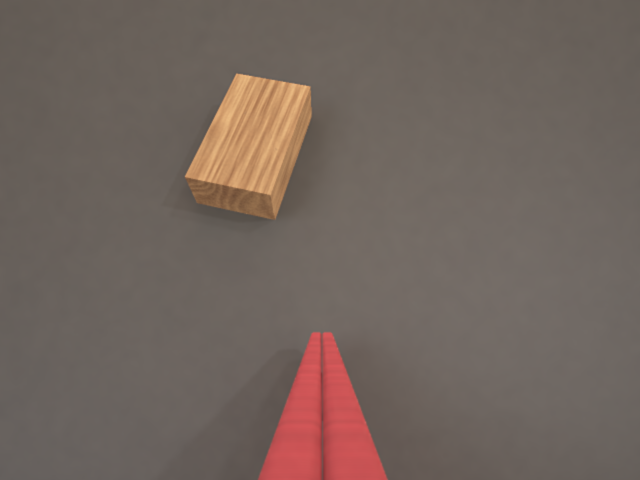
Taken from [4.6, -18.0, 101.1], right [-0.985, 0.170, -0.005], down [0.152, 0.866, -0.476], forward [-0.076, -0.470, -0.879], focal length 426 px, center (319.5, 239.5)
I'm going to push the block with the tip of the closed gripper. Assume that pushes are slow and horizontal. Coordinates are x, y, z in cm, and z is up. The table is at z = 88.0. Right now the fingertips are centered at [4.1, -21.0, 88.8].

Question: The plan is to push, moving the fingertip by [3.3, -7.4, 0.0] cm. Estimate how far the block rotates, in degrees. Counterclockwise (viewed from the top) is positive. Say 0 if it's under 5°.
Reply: -29

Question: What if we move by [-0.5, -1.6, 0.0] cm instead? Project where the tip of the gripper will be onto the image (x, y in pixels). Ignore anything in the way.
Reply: [328, 296]
